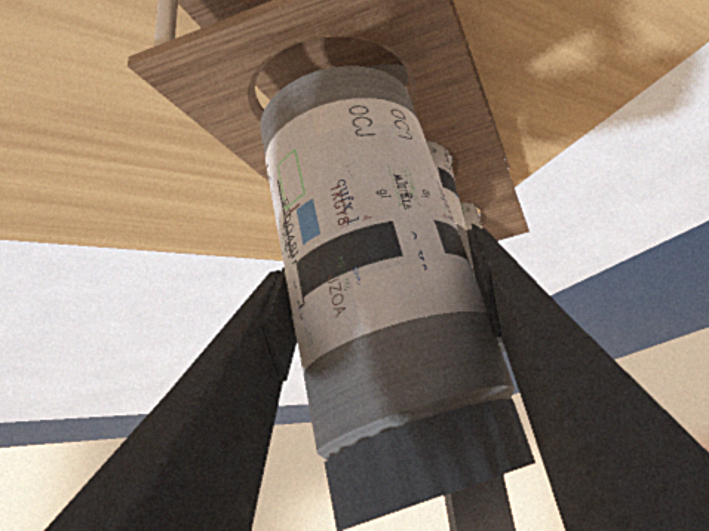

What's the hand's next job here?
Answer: Tilt the held container's tail end 6° left, pivoting on its leading end. Move the held container 1.6 mm to the far side. Then push it straight in.
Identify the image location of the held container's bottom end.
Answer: (336, 114)
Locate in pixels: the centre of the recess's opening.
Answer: (334, 97)
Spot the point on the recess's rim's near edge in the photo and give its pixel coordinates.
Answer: (328, 41)
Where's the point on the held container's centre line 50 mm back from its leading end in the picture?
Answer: (380, 277)
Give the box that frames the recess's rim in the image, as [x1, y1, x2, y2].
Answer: [255, 41, 409, 141]
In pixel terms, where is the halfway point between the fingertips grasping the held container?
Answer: (383, 274)
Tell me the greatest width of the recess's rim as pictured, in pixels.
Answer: 154 px
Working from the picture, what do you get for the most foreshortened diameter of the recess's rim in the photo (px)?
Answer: 100 px
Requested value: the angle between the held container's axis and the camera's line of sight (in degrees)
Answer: 52°
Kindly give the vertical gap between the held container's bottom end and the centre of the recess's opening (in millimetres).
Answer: 7.7 mm
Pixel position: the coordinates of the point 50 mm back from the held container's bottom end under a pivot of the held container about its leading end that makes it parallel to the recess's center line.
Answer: (356, 282)
